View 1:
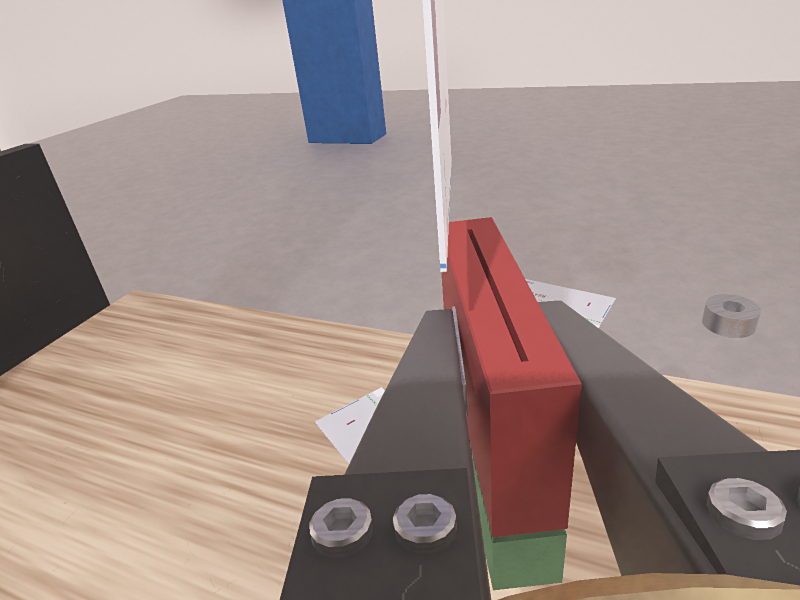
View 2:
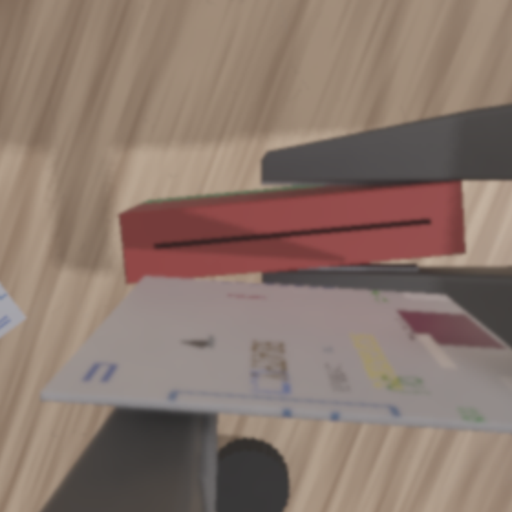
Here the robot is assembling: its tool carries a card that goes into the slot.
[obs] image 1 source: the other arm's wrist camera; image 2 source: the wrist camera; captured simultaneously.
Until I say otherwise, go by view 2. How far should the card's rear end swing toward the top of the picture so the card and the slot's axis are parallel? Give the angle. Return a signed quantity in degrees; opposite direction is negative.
0
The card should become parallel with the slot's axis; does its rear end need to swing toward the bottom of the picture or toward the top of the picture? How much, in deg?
0°
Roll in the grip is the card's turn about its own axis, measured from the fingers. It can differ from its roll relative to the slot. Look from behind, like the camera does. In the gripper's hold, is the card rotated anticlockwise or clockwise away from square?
It's rotated clockwise by 9 degrees.
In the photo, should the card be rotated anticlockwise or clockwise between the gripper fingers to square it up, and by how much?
It should be rotated 9° anticlockwise between the fingers.
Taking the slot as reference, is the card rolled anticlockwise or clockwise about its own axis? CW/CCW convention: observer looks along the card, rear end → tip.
clockwise
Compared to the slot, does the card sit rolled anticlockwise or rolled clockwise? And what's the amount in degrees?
9° clockwise
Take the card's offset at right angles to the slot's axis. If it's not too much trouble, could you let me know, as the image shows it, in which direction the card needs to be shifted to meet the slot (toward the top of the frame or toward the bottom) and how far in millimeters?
Toward the top of the frame, 8.2 mm
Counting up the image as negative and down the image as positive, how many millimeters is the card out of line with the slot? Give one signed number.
+8.2 mm
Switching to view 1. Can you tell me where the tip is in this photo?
(447, 205)
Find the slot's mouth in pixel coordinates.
(491, 281)
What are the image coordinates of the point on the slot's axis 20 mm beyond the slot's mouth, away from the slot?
(490, 188)
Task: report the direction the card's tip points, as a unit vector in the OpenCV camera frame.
[0.10, 0.85, 0.51]
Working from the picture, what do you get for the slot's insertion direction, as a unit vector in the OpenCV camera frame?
[0.10, 0.85, 0.51]
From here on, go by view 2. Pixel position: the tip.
(293, 287)
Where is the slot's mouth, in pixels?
(291, 234)
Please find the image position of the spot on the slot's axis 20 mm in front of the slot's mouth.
(294, 243)
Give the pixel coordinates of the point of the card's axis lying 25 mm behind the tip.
(298, 310)
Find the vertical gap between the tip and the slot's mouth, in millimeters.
17.4
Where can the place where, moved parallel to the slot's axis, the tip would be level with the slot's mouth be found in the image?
(290, 275)
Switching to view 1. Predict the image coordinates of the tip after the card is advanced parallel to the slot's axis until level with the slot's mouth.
(451, 284)
